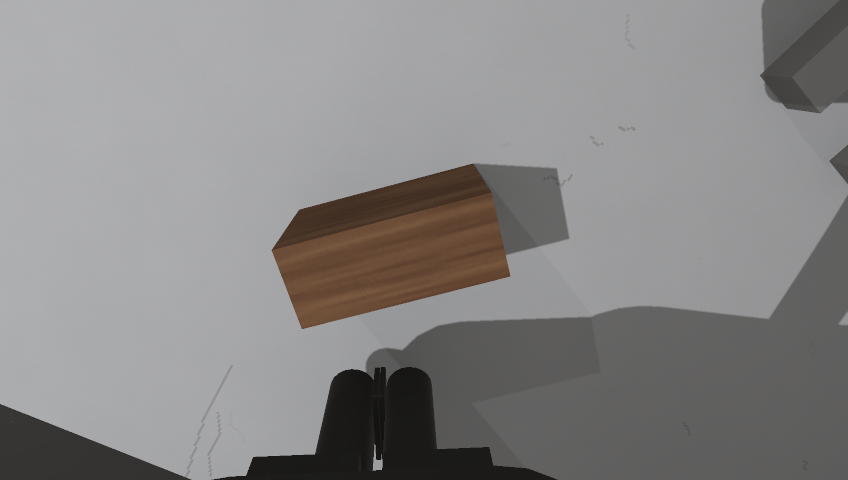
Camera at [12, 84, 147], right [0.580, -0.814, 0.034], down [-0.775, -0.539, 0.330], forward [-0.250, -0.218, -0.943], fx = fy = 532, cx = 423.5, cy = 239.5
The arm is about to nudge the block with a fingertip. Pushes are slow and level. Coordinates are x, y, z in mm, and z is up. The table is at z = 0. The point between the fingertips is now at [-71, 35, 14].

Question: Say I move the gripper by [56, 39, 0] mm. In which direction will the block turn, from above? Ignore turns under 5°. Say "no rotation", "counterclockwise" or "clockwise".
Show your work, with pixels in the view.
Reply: The push goes from [382, 397] to [379, 171].
In the view, it goes mostly up.
The center of mass is at [394, 239].
The push's line passes left of the center of mass.
Pushing up, left of the center of mass, turns it clockwise.
Answer: clockwise

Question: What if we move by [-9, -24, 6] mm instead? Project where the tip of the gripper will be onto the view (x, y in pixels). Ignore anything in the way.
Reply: [431, 467]
